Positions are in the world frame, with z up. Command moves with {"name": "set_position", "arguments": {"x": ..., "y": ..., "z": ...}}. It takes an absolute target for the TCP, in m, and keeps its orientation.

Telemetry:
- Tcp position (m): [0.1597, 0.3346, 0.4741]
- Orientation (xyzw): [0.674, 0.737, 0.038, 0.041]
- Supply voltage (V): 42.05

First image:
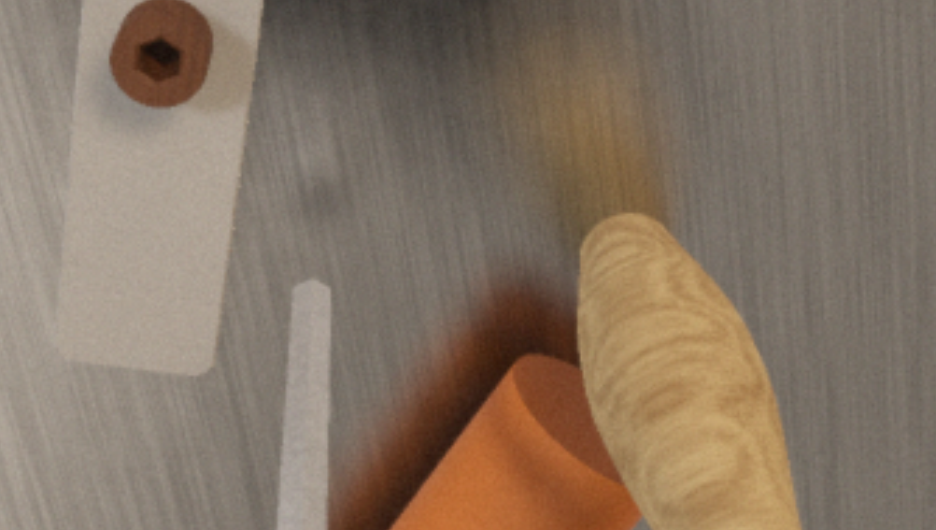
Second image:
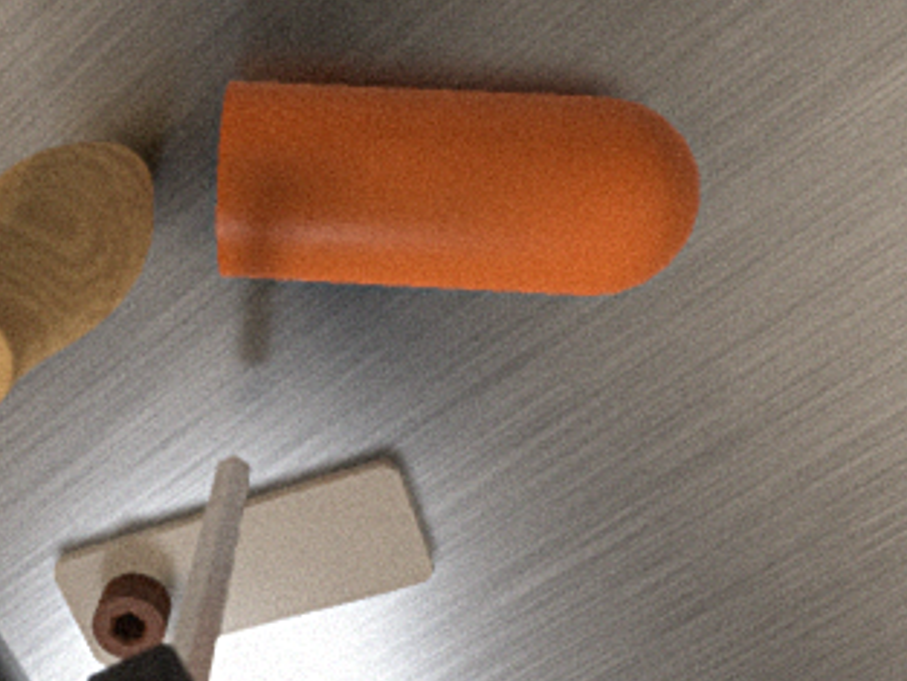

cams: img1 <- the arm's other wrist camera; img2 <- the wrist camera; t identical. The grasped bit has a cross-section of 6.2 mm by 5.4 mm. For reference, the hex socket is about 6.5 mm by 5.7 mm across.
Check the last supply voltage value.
42.05 V
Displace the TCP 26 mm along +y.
{"name": "set_position", "arguments": {"x": 0.1597, "y": 0.3606, "z": 0.4741}}
